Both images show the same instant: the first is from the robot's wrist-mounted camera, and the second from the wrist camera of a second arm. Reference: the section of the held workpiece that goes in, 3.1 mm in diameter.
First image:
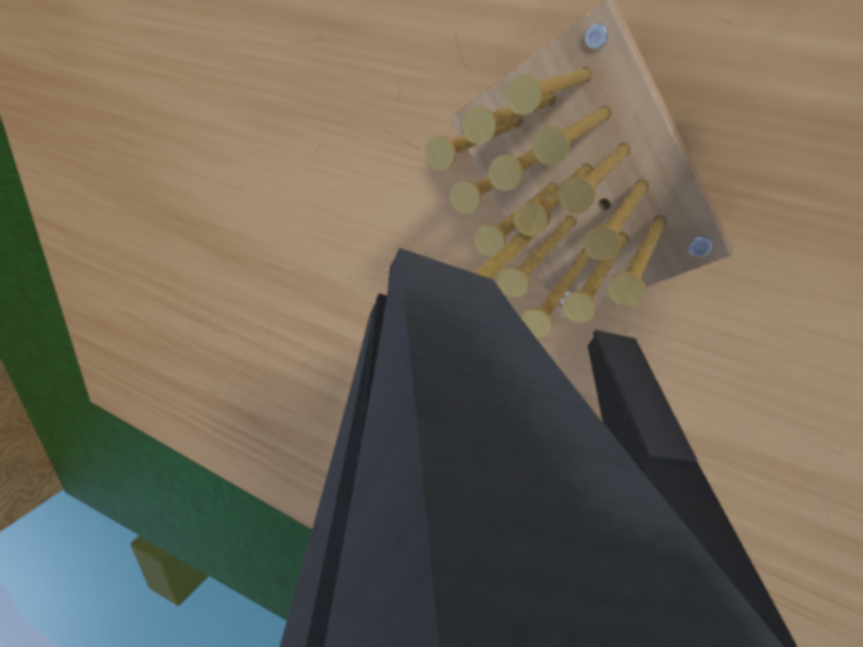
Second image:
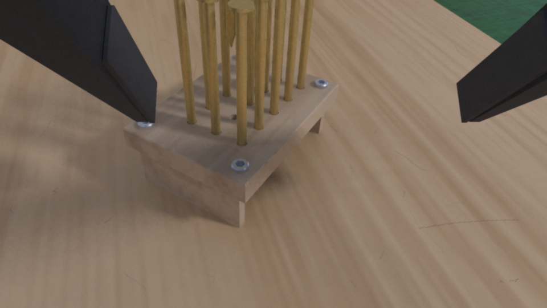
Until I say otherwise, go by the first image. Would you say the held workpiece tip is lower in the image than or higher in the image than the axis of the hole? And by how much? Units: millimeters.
higher, 3 mm
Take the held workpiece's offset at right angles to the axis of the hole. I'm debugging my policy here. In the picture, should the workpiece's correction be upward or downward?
Downward
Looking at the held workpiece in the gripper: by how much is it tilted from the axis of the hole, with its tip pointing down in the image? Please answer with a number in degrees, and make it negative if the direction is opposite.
0
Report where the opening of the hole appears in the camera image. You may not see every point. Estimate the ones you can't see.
(604,204)
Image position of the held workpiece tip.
(549,213)
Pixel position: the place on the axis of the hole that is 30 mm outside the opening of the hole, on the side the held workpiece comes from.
(574,240)
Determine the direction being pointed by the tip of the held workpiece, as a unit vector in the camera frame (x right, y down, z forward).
[0.47, -0.44, 0.77]
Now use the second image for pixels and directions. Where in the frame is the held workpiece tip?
(231,47)
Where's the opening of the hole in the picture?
(233,117)
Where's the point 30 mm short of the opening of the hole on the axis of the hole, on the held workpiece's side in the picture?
(232,36)
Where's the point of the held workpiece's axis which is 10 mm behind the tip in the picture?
(230,17)
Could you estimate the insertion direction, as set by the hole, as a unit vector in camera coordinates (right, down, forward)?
[-0.05, 0.75, 0.66]
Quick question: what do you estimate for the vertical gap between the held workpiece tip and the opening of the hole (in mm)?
22 mm
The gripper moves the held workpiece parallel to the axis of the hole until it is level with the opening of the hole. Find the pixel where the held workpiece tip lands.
(232,102)
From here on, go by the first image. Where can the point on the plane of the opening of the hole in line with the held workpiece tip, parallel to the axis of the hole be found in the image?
(574,190)
